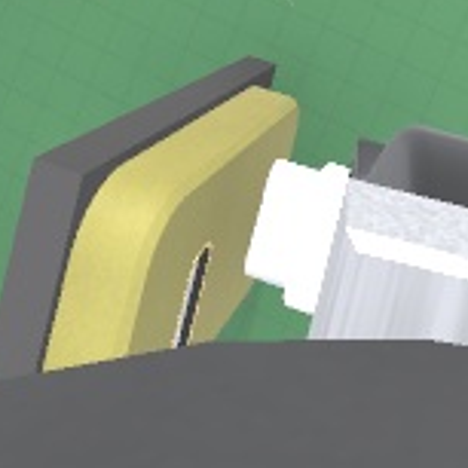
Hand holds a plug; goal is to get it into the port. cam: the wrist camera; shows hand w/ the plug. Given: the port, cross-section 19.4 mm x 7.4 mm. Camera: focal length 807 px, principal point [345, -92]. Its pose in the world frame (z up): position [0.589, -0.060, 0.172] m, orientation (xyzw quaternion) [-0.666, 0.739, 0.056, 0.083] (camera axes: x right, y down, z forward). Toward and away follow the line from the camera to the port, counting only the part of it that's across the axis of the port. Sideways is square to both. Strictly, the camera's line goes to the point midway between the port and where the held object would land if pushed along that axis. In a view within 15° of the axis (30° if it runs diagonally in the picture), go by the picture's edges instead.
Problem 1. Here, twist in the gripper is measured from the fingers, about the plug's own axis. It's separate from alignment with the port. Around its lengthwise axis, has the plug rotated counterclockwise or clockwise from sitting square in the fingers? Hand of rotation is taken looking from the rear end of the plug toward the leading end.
Clockwise
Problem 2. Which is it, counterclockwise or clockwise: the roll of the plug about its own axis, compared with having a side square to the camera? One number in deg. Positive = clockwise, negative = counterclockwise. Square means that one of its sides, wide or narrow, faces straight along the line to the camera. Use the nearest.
-15
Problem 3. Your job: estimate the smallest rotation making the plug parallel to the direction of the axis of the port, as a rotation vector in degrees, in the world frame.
[0, 0, 0]
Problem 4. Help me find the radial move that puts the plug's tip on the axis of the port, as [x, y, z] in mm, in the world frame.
[-11.3, 4.1, 12.4]
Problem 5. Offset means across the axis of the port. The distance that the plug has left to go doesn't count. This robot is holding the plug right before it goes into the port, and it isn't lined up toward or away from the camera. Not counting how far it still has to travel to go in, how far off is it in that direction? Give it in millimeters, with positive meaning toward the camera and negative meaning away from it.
-5.7 mm
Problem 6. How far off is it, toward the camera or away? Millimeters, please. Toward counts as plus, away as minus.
-5.7 mm
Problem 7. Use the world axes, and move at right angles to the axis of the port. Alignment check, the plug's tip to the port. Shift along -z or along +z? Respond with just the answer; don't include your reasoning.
+z
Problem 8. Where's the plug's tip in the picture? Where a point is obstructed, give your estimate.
[262, 215]
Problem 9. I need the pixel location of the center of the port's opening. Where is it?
[189, 310]
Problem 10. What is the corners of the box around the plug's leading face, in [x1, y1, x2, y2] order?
[243, 158, 279, 274]
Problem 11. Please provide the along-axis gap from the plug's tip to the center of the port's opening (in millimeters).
4.7 mm
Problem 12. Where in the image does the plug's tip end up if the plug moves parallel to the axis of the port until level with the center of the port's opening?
[235, 206]
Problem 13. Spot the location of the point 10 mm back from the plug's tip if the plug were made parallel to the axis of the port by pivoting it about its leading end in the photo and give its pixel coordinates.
[319, 235]
